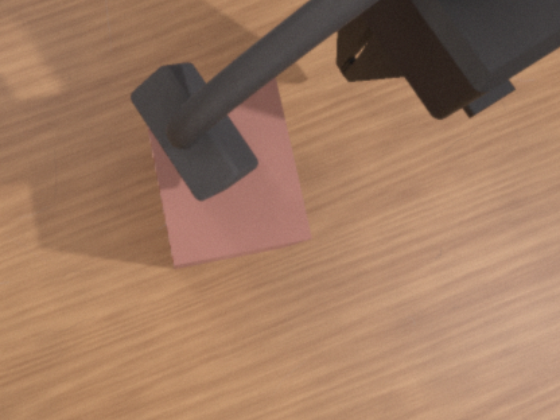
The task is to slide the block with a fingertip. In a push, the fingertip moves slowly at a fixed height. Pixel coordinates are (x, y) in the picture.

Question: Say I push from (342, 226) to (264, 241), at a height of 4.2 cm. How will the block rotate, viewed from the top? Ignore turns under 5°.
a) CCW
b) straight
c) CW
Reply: c
